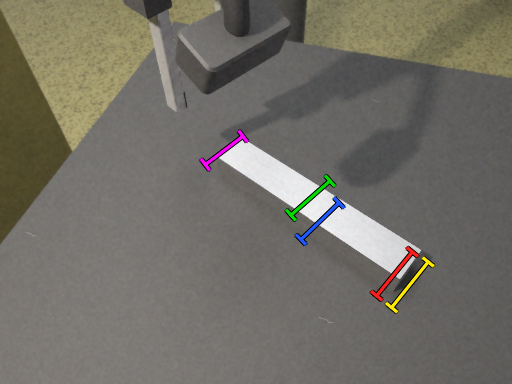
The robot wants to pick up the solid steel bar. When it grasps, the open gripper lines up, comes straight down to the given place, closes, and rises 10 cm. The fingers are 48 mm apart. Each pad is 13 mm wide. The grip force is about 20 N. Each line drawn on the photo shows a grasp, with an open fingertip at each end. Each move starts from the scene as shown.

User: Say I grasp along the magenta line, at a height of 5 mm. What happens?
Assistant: The fingers miss it, and close on air.

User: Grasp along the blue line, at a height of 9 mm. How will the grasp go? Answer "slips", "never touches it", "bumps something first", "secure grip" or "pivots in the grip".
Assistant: secure grip

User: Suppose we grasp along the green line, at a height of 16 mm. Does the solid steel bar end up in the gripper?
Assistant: Yes
